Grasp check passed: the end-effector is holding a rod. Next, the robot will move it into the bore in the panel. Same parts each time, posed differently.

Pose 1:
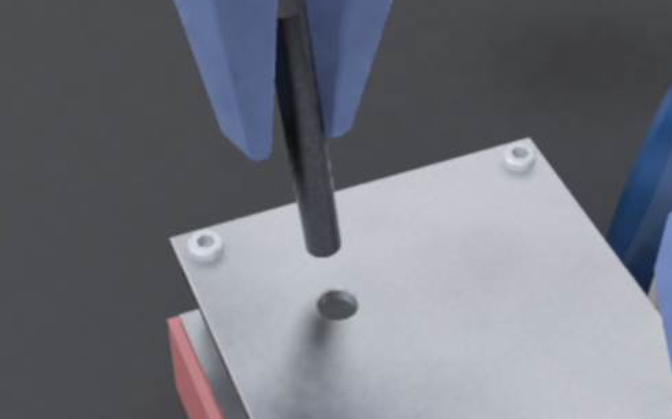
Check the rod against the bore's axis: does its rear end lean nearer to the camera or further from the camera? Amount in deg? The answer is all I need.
Nearer, 4°

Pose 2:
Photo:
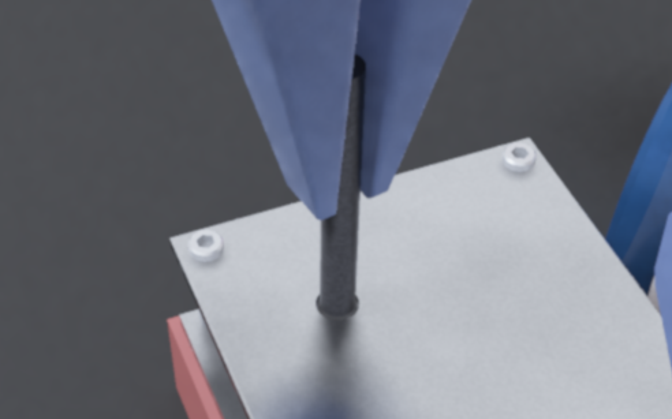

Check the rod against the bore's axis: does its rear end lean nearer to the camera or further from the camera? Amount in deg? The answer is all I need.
0°

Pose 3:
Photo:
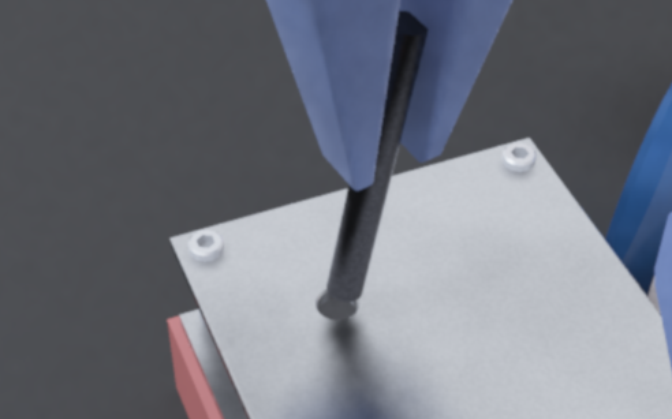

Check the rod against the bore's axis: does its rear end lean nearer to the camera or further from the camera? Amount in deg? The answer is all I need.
Further, 6°

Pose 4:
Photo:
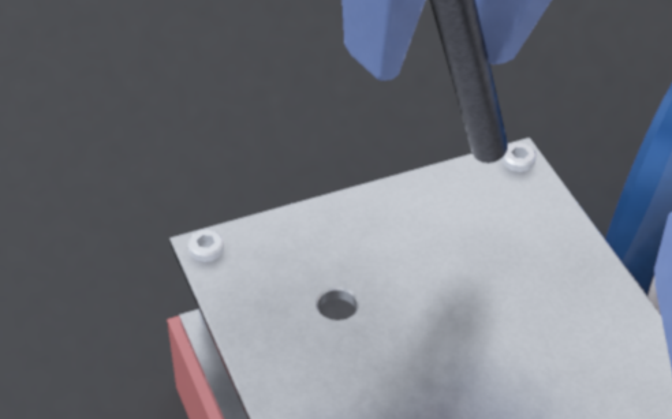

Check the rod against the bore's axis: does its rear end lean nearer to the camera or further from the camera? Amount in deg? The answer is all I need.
Nearer, 17°

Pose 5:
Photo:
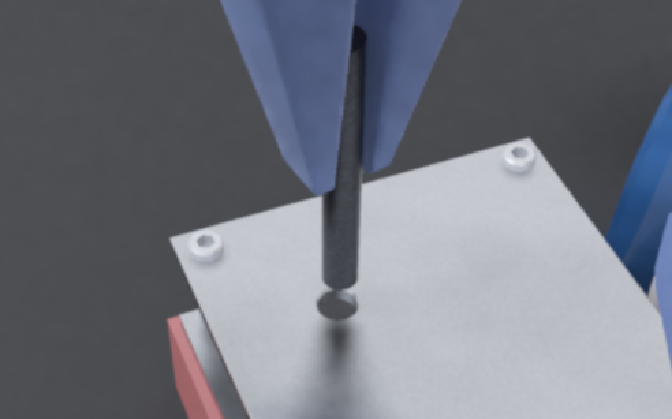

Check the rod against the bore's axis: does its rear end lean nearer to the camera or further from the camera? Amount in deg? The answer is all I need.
Nearer, 3°

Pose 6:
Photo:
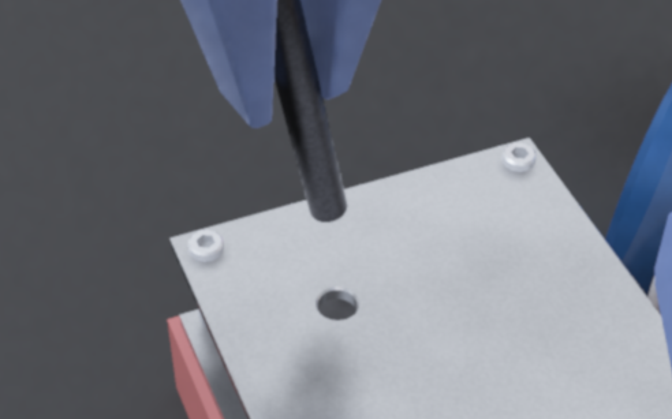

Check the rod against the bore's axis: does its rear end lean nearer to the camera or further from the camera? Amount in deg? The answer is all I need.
Nearer, 6°

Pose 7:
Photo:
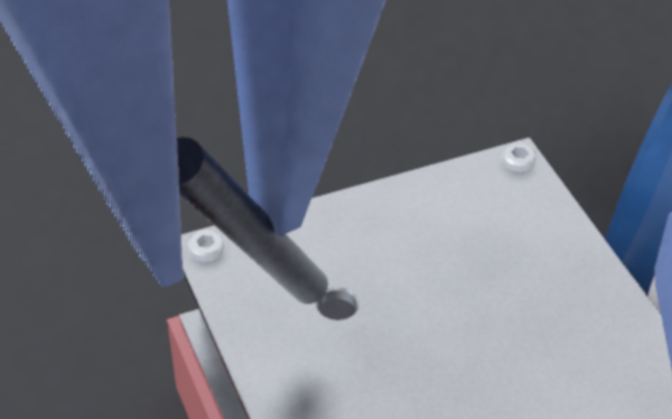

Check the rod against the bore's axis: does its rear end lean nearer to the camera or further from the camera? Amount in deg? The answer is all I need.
Nearer, 23°

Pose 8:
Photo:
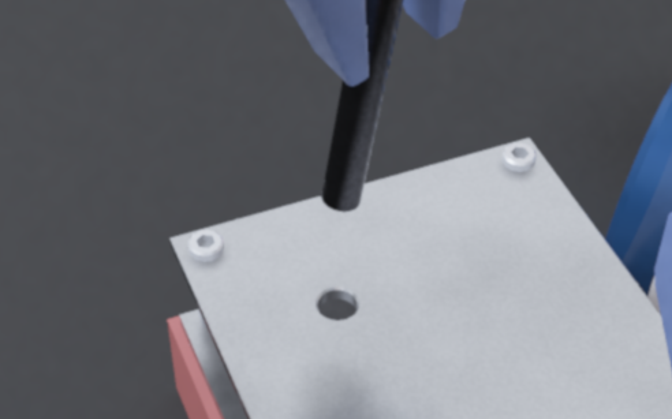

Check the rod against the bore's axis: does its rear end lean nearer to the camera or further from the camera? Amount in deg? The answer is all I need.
Further, 5°
